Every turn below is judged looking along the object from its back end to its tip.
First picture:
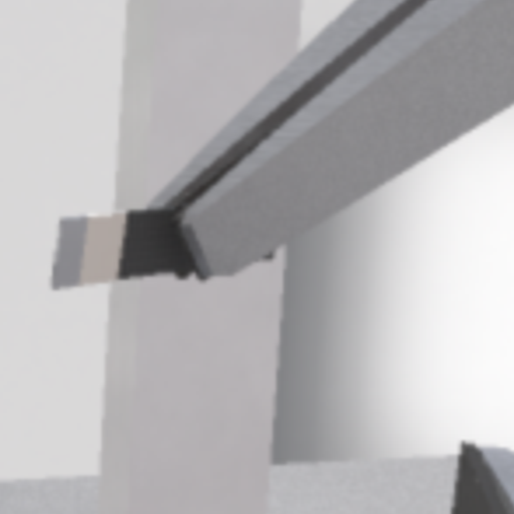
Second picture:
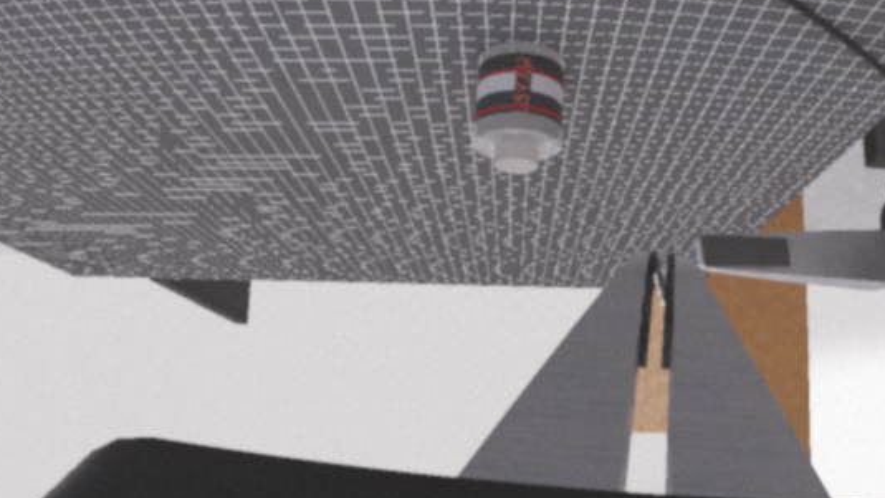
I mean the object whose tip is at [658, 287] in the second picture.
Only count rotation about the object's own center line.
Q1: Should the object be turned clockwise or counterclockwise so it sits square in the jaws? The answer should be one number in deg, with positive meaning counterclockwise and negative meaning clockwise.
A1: -18.5
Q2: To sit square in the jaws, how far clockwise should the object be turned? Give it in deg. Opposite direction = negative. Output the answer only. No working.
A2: +18.5
